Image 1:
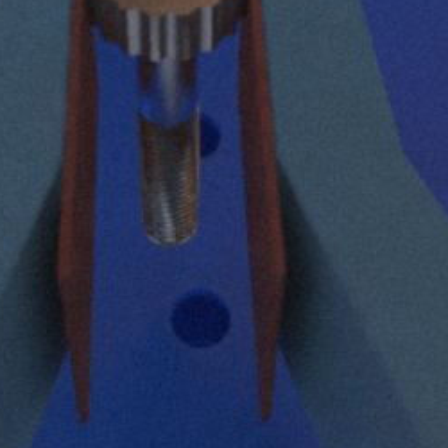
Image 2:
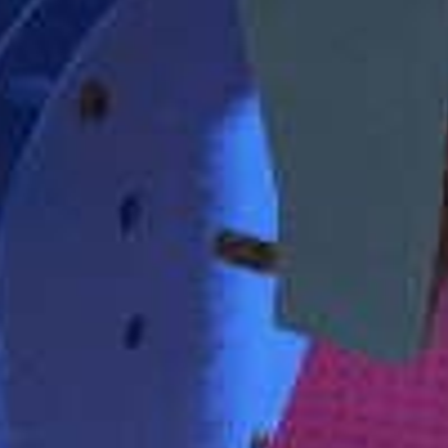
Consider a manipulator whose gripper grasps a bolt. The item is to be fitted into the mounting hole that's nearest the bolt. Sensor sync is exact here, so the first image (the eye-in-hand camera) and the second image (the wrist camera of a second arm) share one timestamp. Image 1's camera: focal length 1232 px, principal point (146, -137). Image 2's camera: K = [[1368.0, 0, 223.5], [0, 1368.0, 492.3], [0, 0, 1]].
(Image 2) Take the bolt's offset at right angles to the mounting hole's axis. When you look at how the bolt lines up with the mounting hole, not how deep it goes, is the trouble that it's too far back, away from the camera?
Yes
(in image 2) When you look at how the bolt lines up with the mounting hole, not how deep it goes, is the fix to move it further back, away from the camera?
No
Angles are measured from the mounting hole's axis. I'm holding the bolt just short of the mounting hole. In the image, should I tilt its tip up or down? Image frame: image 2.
Down
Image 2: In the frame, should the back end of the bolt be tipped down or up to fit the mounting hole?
up
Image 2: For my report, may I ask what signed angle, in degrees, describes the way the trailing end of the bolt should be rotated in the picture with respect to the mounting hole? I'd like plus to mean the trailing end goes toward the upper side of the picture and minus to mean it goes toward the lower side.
+3°
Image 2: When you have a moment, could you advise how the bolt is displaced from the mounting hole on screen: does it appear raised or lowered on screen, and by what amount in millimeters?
Lowered, 2 mm
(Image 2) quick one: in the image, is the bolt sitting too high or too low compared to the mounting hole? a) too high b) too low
b
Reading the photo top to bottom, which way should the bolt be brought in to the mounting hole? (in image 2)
Toward the top
